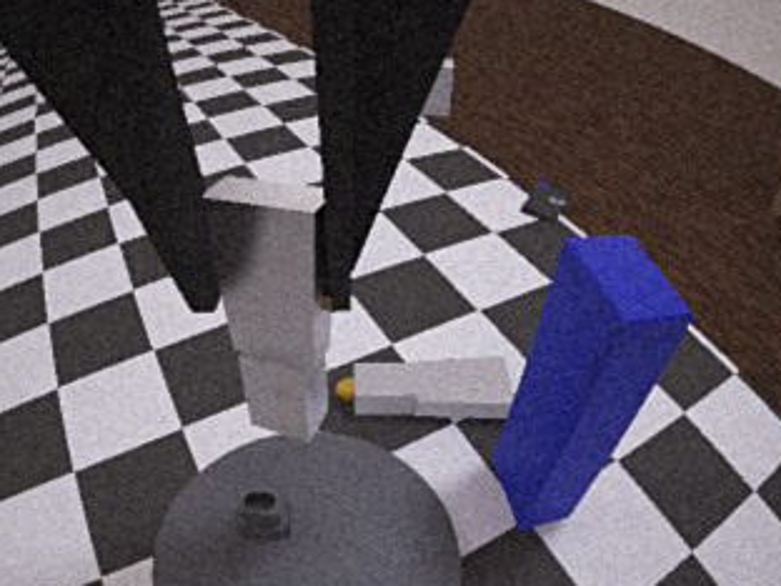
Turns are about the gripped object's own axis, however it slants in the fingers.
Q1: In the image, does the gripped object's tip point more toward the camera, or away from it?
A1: away
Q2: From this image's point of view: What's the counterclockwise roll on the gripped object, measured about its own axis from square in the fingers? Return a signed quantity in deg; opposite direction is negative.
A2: -21
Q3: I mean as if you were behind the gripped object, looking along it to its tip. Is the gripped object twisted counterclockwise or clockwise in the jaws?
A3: clockwise
